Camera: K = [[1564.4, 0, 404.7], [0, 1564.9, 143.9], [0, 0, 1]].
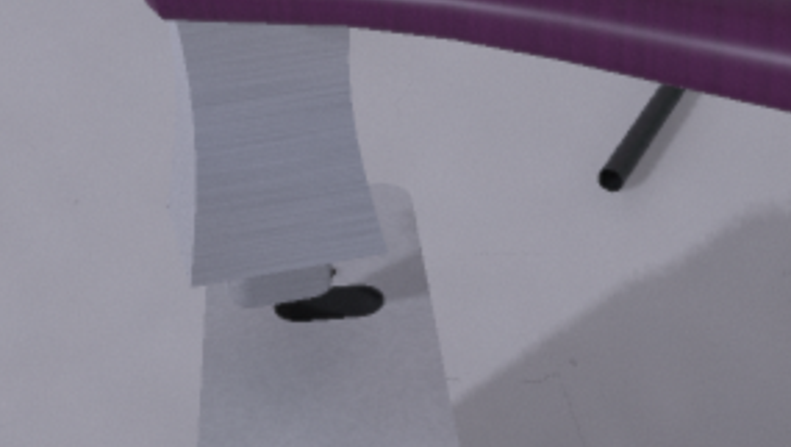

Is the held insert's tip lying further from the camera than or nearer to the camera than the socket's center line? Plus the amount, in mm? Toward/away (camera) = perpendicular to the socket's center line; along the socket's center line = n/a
nearer, 7.6 mm

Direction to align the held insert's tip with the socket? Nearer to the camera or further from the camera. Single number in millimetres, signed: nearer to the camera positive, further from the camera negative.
-7.6

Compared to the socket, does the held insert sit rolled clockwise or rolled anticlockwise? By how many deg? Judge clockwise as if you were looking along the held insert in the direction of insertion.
anticlockwise, 10 degrees

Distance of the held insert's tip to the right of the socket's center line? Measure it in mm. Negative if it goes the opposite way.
-5.2

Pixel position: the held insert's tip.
(279, 289)

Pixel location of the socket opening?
(329, 303)

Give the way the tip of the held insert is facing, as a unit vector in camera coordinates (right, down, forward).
[0.05, 0.90, 0.44]

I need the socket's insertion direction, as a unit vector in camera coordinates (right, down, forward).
[0.05, 0.90, 0.44]

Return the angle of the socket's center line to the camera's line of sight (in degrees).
58 degrees

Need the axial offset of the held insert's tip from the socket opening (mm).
7.0 mm

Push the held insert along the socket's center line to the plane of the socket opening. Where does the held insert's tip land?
(284, 344)
